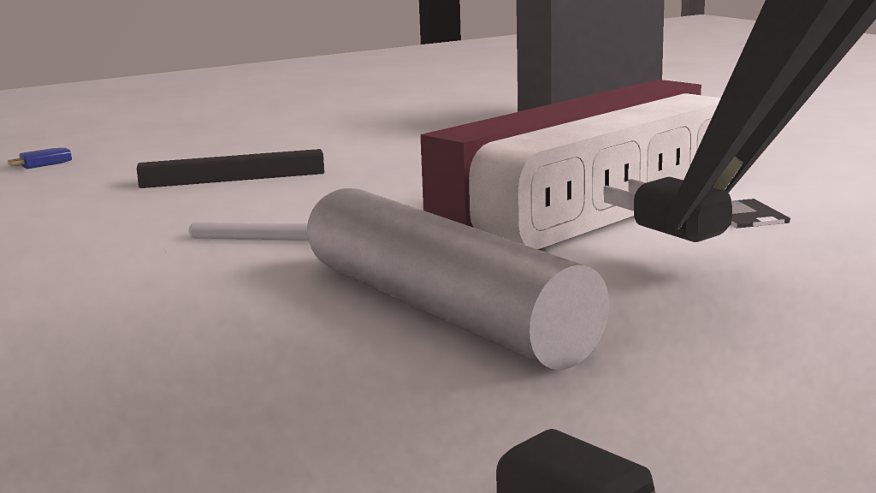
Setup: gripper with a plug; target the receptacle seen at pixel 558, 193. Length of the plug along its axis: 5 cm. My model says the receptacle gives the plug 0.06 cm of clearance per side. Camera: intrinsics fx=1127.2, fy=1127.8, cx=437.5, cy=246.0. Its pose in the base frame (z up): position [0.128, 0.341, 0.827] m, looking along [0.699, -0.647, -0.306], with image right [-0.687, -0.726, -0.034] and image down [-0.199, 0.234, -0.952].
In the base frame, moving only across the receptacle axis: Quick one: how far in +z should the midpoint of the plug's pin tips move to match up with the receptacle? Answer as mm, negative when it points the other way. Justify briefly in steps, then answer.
Move down in the image ≈ 6.0 mm, along [0.00, 0.33, -0.94]
Move away from the camera ≈ -12.3 mm, along [0.00, -0.94, -0.33]
z: 6.0 × -0.94 + -12.3 × -0.33 = -1.6 mm
Answer: -1.6

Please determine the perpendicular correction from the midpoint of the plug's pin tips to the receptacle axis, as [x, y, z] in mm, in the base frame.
[0.0, 13.6, -1.6]

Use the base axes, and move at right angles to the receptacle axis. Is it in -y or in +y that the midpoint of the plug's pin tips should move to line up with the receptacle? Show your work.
Move down in the image ≈ 6.0 mm, along [0.00, 0.33, -0.94]
Move away from the camera ≈ -12.3 mm, along [0.00, -0.94, -0.33]
y: 6.0 × 0.33 + -12.3 × -0.94 = 13.5 mm
Answer: +y

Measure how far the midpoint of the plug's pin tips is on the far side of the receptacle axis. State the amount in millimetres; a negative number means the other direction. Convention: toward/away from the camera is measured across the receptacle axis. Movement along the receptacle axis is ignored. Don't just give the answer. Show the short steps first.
Tip at [617, 190], receptacle at [558, 193]
Gap along the axis ≈ 17.6 mm
Pushed straight in, it lands at [581, 182]
Its miss has a component of 19.8 px away from the camera
Scale that way ≈ 1.61 px/mm
Offset = 19.8 / 1.61 = 12.3 mm
Answer: 12.3

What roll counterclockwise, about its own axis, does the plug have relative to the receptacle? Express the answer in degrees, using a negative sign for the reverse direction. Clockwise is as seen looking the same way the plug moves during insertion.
2

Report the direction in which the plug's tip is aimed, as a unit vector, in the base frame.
[0.99, -0.16, 0.00]

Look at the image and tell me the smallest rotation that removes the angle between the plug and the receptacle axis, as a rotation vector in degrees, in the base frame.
[0, 0, 9]

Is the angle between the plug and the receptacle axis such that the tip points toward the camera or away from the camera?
Away

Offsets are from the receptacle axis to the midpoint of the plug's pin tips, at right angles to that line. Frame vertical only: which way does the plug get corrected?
Toward the bottom

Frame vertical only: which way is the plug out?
Toward the top
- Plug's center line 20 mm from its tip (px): [654, 200]
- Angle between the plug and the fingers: 60°
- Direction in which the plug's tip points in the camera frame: [-0.56, -0.23, 0.79]
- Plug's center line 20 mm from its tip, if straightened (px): [660, 199]
